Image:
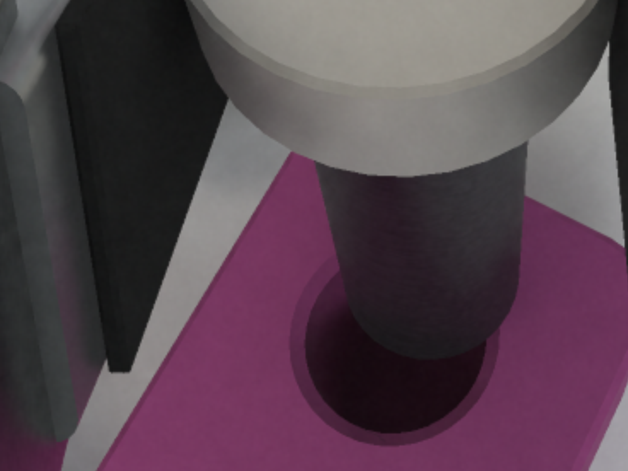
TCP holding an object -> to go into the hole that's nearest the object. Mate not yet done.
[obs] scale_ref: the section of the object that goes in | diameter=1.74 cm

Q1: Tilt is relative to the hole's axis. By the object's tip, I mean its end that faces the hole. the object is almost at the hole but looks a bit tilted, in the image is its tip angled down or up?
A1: its tip is angled down.
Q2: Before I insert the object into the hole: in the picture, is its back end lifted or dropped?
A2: Lifted
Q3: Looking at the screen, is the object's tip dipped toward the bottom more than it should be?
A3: Yes
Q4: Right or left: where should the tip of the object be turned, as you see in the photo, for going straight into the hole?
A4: right
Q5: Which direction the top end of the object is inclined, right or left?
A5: It is inclined to the right.
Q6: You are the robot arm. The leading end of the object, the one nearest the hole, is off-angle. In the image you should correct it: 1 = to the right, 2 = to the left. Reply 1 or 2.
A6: 1
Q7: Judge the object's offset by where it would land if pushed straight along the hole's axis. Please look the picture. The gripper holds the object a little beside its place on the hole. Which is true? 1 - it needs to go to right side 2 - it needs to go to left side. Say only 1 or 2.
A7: 2
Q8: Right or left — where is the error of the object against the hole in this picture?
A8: Right
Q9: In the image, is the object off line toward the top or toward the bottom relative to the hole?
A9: Toward the top
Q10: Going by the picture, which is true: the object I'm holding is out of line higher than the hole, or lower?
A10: higher
